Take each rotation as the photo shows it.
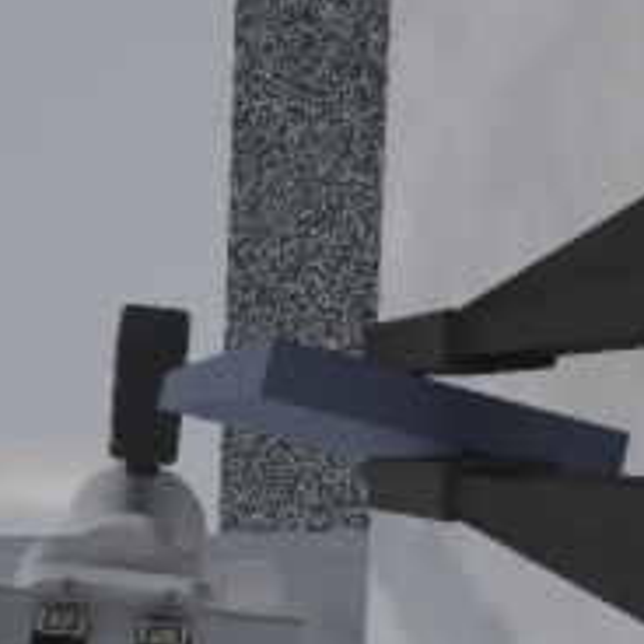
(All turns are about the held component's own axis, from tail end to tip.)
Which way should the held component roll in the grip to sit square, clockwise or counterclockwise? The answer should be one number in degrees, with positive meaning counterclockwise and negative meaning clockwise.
15
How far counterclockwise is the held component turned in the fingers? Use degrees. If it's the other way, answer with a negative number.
-15
